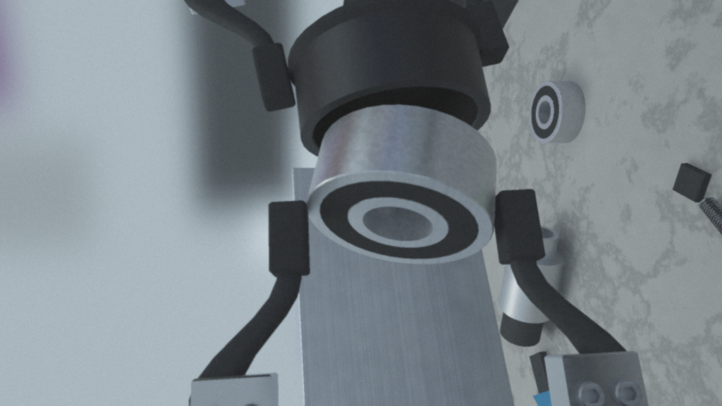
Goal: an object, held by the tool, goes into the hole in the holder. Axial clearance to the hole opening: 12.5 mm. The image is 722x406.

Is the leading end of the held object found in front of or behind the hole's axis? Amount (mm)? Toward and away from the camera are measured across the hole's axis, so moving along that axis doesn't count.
In front, 5.1 mm
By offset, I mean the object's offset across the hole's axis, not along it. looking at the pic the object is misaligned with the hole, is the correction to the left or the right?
to the left
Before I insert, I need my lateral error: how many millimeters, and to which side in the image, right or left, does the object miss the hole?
1.6 mm, right
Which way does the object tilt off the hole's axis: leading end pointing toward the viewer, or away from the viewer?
Away
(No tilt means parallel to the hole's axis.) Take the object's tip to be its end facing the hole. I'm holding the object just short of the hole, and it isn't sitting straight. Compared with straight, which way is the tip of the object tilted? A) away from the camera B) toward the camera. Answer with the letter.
A
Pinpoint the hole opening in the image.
(395, 129)
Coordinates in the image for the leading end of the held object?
(406, 163)
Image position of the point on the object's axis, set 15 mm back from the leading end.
(399, 213)
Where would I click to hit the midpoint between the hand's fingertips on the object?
(401, 200)
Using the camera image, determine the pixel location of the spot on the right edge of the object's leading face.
(496, 168)
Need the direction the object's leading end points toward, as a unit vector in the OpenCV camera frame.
[0.17, -0.85, 0.49]
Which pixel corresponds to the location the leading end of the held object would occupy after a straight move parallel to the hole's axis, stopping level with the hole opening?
(399, 120)
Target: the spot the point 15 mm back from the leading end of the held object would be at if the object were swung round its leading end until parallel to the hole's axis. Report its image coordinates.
(416, 218)
